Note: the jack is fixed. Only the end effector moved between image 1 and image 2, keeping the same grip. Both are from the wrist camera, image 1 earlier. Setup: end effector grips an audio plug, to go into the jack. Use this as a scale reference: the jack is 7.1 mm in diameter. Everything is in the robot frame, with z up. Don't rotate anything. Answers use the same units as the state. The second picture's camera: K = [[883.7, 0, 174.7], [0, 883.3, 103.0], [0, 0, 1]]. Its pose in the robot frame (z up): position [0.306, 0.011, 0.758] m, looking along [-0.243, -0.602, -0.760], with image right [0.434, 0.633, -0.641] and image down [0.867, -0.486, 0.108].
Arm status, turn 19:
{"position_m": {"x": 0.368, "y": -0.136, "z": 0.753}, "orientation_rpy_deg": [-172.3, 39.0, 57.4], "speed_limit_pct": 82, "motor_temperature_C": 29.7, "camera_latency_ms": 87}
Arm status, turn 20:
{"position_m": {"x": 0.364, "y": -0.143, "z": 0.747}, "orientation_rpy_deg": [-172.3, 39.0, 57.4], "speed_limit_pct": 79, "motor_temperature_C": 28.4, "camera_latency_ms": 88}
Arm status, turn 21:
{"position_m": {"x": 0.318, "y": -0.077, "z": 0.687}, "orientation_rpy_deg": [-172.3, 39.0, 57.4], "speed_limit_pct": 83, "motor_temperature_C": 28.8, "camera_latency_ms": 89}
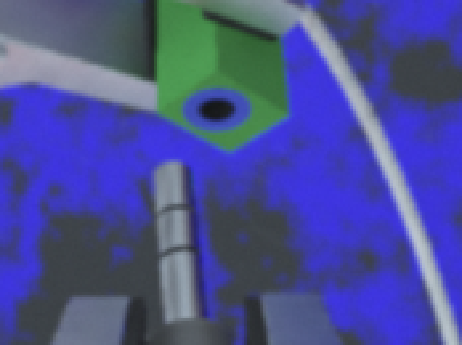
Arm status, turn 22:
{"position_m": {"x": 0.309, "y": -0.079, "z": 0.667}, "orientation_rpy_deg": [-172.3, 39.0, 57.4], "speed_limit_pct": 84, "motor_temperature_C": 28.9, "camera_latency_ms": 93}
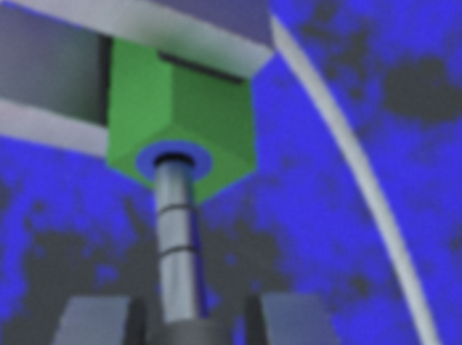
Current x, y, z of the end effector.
{"x": 0.309, "y": -0.079, "z": 0.667}
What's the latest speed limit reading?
84%
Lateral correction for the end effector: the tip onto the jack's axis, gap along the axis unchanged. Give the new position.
{"x": 0.309, "y": -0.078, "z": 0.668}
